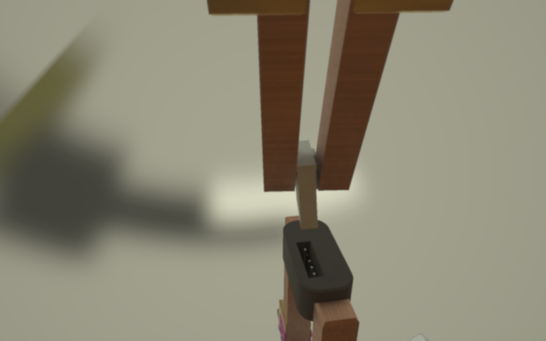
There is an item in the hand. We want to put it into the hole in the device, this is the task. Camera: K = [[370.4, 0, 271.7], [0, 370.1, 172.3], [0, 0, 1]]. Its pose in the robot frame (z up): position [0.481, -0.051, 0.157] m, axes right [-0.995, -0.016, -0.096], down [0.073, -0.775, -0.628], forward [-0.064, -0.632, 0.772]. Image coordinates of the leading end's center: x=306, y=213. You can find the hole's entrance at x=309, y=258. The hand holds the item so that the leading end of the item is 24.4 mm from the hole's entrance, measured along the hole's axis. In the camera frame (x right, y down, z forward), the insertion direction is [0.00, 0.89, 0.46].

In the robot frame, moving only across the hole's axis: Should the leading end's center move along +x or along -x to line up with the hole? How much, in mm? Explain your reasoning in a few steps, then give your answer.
Move right ≈ 2.4 mm, along [-0.98, 0.01, -0.21]
Move to the far side ≈ 0.1 mm, along [-0.21, -0.21, 0.96]
x: 2.4 × -0.98 + 0.1 × -0.21 = -2.4 mm
So: 2.4 mm -x
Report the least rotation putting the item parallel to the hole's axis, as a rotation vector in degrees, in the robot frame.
[-2, -1, 5]
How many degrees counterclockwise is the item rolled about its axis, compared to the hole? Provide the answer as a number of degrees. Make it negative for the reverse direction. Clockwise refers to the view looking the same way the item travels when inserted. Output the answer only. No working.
-8
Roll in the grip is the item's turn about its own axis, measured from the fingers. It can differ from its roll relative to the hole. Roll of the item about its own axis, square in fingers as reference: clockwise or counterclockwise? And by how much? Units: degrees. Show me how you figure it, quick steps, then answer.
Across its leading end, its midline runs from x=298, y=213 to x=314, y=212
Square in the fingers, that would run from x=298, y=213 to x=314, y=212
So it's rolled about 0°
So: 0°
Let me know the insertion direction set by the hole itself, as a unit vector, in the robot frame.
[0.03, -0.98, -0.21]
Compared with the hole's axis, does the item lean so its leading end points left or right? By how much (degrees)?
5° right
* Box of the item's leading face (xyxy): [296, 198, 318, 229]
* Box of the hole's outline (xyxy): [296, 241, 324, 278]
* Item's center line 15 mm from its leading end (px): x=304, y=181
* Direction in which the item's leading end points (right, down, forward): [0.09, 0.90, 0.43]
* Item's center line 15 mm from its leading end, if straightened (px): x=307, y=182
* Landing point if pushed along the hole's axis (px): x=304, y=258
